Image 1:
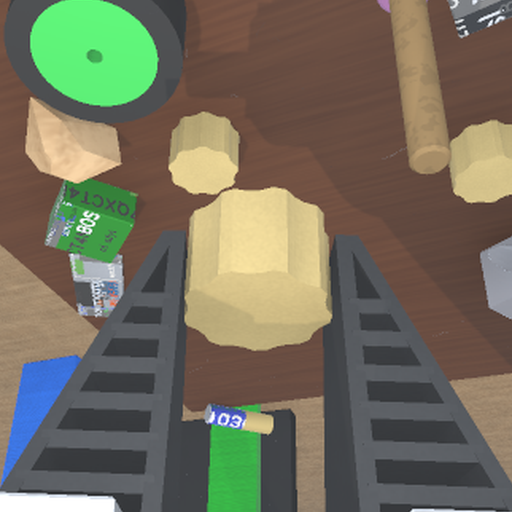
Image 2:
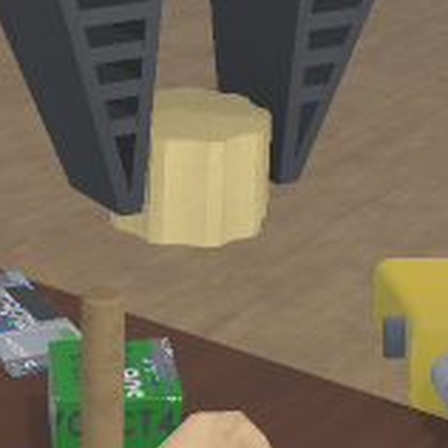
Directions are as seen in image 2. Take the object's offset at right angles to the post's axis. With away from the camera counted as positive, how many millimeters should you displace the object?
-29.7 mm
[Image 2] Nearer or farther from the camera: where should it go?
nearer
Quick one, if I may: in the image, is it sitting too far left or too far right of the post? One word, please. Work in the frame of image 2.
right
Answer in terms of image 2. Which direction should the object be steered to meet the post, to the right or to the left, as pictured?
It should be steered to the left.
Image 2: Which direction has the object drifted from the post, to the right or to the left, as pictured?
It has drifted to the right.
